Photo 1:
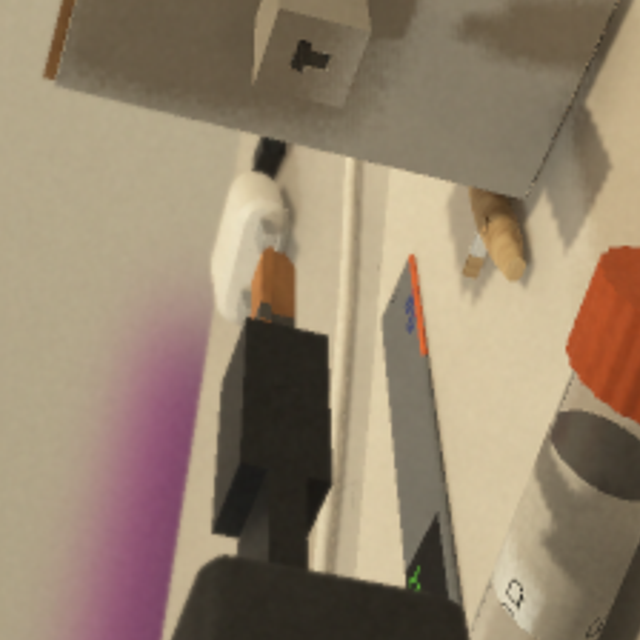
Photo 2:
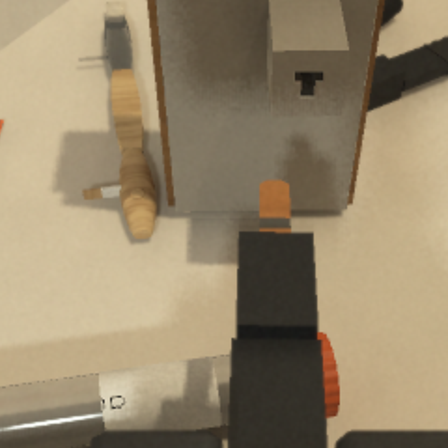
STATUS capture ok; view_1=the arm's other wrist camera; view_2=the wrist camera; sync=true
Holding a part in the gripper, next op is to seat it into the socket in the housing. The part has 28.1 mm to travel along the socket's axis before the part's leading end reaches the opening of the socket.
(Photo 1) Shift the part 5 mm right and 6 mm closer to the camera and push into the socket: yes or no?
Yes. It's already straight, so go ahead.
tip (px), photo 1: [275, 254]
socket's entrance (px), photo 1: [311, 59]
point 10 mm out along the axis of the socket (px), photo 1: [313, 106]
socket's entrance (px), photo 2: [308, 84]
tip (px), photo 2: [274, 185]
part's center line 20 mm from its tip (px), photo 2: [275, 292]
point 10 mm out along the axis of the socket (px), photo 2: [312, 121]
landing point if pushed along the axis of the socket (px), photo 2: [266, 70]
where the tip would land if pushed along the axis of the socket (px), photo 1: [276, 97]
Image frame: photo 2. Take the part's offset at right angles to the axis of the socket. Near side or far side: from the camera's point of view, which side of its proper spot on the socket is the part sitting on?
Near side
